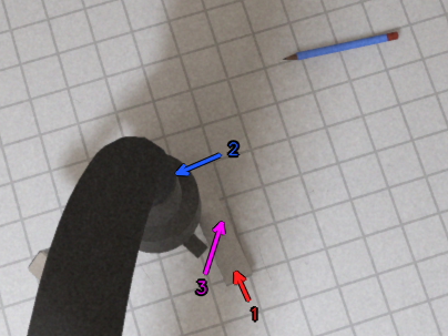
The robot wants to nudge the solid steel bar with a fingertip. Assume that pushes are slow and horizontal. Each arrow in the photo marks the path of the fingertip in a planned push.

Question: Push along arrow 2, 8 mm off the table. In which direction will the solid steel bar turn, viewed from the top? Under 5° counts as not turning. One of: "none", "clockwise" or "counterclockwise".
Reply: counterclockwise
